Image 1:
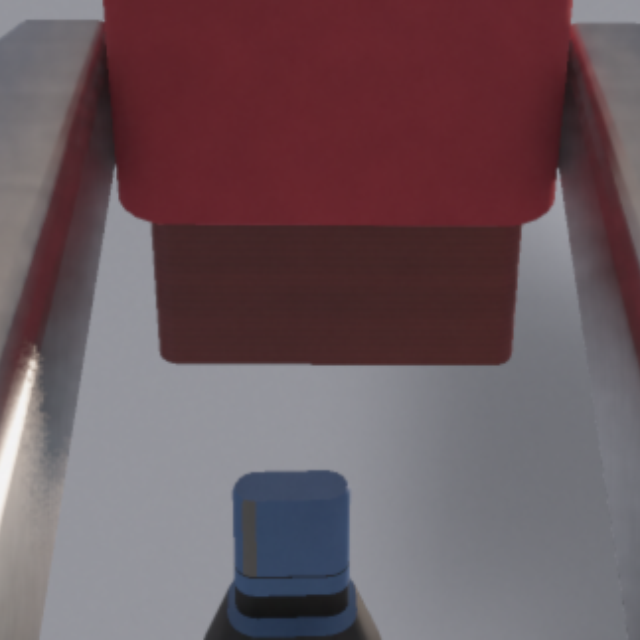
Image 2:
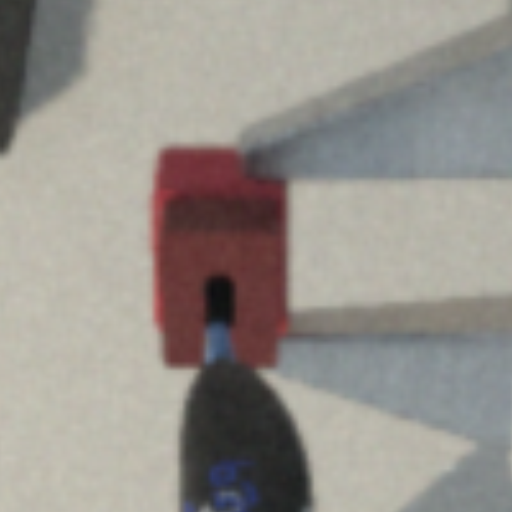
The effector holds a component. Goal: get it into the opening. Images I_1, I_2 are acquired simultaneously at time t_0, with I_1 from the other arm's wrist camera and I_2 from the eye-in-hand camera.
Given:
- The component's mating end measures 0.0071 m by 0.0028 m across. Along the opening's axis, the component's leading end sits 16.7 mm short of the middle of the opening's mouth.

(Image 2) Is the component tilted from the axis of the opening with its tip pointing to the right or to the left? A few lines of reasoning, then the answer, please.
Tip at (216, 350)
20 mm back along its center line: (233, 442)
If it were straight, that would be at (212, 443)
The difference has a component of 20.7 px to the right
At about 9.7 px/mm, that's 20.7 / 9.7 = 2.1 mm
Its rear end leans asin(2.1 / 20) = 6° that way, so its tip points to the left
Answer: left
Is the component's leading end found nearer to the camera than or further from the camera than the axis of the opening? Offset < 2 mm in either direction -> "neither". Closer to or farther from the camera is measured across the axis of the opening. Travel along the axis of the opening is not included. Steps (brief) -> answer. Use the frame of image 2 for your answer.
Image 2: tip at (216, 350), opening at (219, 302)
Image 1: tip at (291, 485), opening at (336, 275)
Let g be the gap along the axis, d the offset away from image 2's camera, and s the offset to the right in image 2
s ≈ -0.1 mm
In image 2 it looks 5.4 mm out along the axis: 0.46 g + 0.89 d = 5.4
In image 1 it looks 12.7 mm out along the axis: 0.76 g - 0.04 d + 0.65 s = 12.7
Solving: g = 16.7 mm, d = -2.5 mm
Answer: nearer
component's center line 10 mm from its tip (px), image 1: (292, 607)
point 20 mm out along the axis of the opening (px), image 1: (334, 522)
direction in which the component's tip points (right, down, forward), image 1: [0.01, -0.87, -0.50]
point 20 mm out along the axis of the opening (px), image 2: (215, 385)
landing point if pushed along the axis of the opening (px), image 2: (219, 283)
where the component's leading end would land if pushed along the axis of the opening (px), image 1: (288, 275)
